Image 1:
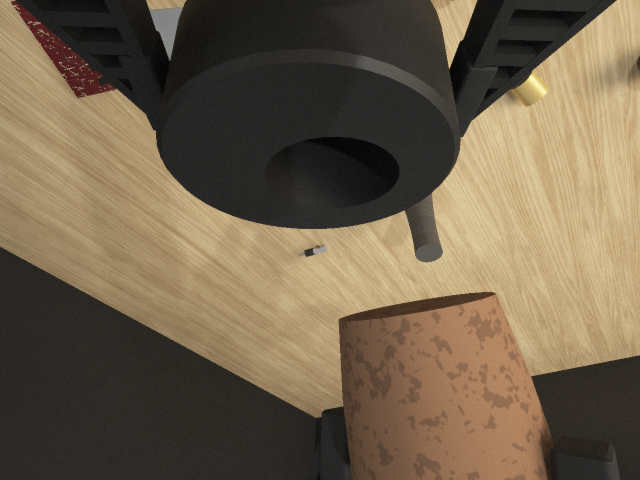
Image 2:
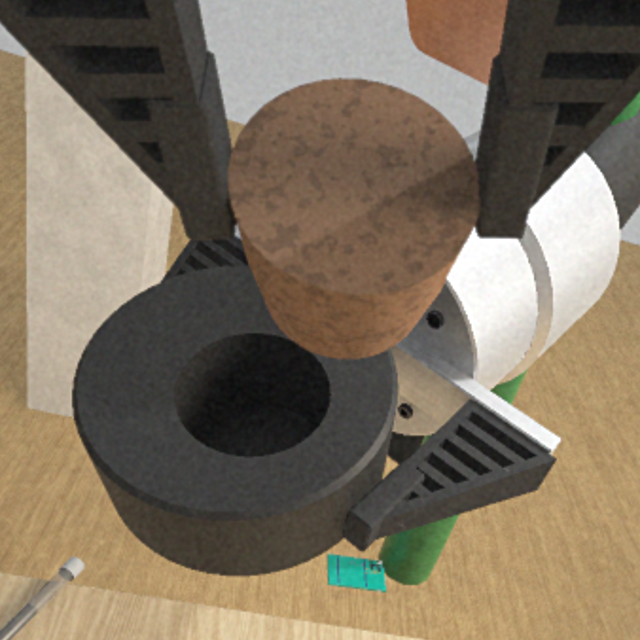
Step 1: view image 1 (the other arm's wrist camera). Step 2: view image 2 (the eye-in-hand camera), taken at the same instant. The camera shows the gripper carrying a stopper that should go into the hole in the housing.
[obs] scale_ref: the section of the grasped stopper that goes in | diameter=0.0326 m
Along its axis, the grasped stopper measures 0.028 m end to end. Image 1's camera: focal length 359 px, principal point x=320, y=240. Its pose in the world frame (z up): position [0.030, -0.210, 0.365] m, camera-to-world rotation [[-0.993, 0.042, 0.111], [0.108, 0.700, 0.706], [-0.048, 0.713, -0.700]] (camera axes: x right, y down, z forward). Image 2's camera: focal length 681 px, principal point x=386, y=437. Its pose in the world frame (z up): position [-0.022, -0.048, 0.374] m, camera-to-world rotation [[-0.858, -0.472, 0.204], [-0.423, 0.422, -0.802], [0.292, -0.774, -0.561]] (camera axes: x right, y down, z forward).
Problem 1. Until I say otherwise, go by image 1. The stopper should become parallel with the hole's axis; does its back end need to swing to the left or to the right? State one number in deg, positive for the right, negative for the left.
-9

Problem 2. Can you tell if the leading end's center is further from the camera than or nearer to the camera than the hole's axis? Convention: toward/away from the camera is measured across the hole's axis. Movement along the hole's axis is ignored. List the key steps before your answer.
Image 1: leading end at x=413, y=306, hole at x=331, y=178
Image 2: leading end at x=345, y=283, hole at x=253, y=391
Let g be the gap along the axis, d the offset away from image 1's camera, and s the offset to the right in image 1
s ≈ 16.0 mm
In image 1 it looks 23.9 mm out along the axis: 0.86 g + 0.51 d - 0.05 s = 23.9
In image 2 it looks 17.4 mm out along the axis: 0.6 g - 0.61 d - 0.51 s = 17.4
Solving: g = 33.8 mm, d = -8.6 mm
Final answer: Nearer

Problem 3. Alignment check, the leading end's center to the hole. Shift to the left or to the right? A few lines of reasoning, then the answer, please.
Leading end at x=413, y=306, hole at x=331, y=178
Gap along the axis ≈ 33.9 mm
Pushed straight in, it lands at x=399, y=154
Its miss has a component of 68.2 px to the right
Scale that way ≈ 4.28 px/mm
Offset = 68.2 / 4.28 = 15.9 mm
Final answer: Left

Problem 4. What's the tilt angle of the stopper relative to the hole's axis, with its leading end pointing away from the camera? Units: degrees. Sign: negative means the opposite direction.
-14
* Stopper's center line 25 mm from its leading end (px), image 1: x=444, y=446
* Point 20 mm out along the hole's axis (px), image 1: x=332, y=254
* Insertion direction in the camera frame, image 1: [0.00, -0.93, 0.36]
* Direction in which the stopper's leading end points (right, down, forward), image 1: [-0.18, -0.97, 0.15]
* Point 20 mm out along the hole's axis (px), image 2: x=247, y=328
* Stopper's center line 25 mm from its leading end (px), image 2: x=355, y=195
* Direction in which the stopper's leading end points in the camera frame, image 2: [-0.11, 0.28, 0.95]
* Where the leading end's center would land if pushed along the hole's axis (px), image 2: x=337, y=398

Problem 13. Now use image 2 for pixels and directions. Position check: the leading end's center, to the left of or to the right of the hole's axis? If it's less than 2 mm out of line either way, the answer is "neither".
Right

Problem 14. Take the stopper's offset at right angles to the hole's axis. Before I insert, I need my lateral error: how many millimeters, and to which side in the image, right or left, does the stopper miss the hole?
17.9 mm, right

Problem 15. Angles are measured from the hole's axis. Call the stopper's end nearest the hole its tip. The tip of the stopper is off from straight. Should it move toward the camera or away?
toward

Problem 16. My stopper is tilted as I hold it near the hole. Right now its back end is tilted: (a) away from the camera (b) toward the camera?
b
